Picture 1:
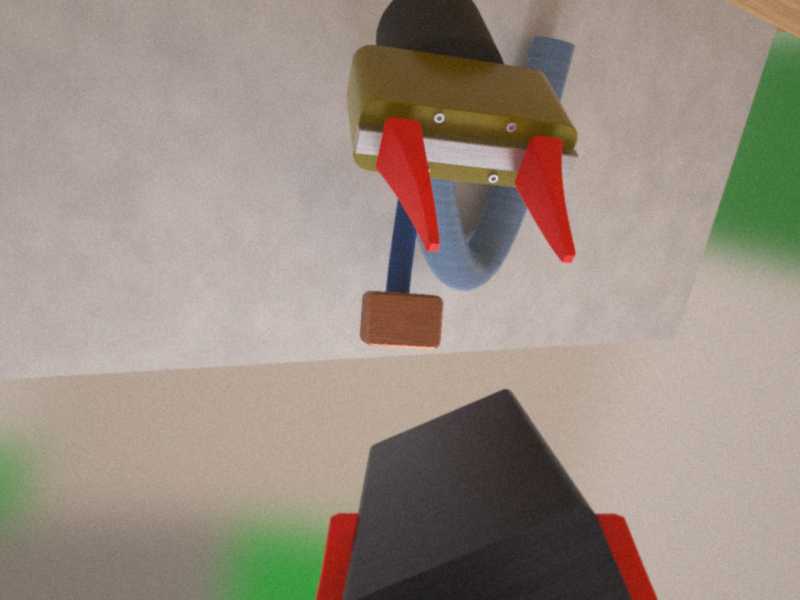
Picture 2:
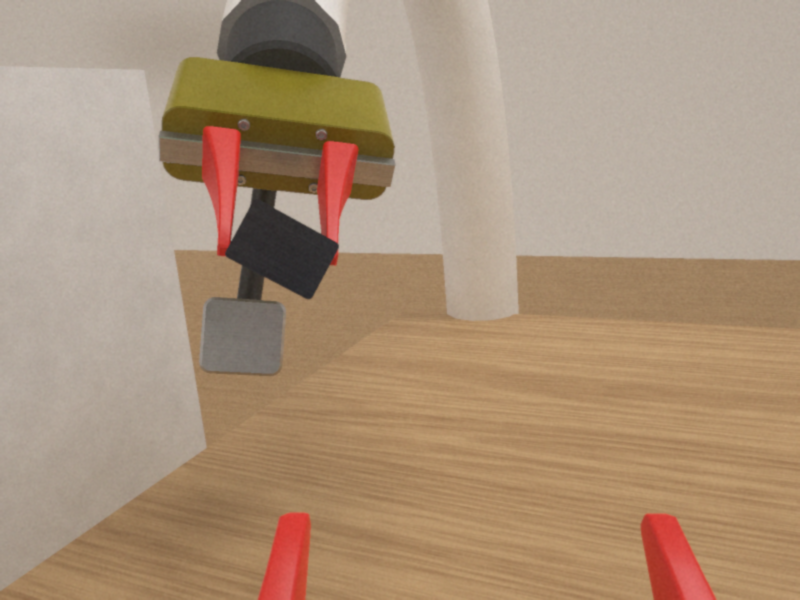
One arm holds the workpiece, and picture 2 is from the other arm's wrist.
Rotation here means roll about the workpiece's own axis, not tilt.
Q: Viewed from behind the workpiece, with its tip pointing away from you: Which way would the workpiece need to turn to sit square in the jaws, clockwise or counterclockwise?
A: clockwise
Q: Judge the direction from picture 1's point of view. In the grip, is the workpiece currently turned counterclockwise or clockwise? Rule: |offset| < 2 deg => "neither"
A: counterclockwise
